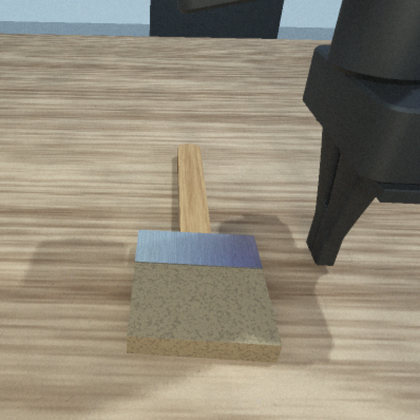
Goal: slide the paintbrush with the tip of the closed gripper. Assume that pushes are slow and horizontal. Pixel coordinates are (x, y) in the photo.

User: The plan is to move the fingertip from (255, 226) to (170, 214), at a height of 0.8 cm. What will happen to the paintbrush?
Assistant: It slides, and turns counterclockwise by about 20° (seen from above).
